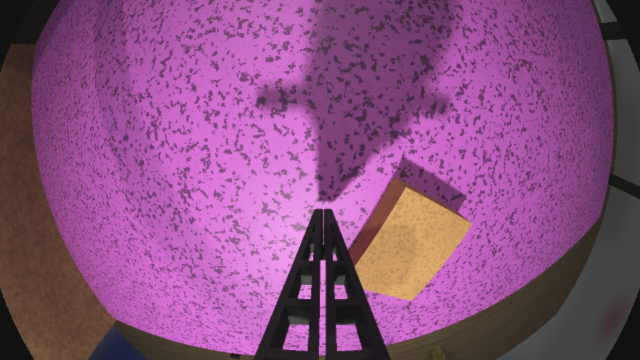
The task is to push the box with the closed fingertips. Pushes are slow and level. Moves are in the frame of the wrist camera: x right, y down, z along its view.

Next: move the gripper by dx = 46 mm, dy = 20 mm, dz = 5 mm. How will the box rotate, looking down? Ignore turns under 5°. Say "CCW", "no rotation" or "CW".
no rotation
